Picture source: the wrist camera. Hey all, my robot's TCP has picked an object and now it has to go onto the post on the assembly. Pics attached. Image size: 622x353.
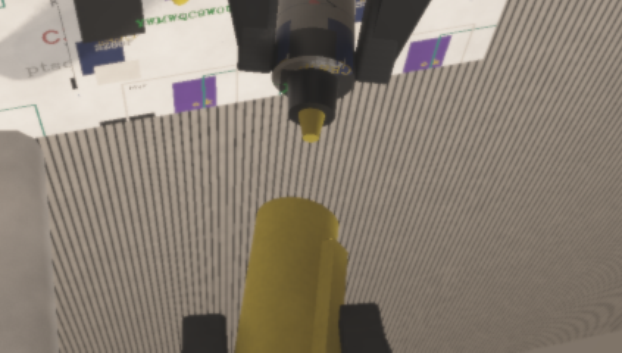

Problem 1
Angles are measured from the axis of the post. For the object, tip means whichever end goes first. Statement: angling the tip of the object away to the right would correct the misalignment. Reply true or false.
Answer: false

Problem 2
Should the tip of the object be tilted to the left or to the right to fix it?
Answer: The tip should be tilted to the left.

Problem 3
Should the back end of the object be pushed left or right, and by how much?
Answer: Right, 3.6°

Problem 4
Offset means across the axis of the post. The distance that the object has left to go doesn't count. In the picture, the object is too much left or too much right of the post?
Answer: Too much left

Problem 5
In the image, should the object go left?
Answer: No

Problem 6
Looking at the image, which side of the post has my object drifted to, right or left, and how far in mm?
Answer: Left, 1.7 mm

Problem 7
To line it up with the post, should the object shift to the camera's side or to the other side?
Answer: the camera's side

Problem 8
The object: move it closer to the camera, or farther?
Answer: Closer

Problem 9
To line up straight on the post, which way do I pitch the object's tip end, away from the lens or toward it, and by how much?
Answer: Toward the lens, 9.0°

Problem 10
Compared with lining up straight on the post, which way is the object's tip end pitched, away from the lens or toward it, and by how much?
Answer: Away from the lens, 9.0°

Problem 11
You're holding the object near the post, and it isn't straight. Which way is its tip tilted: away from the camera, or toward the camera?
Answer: away
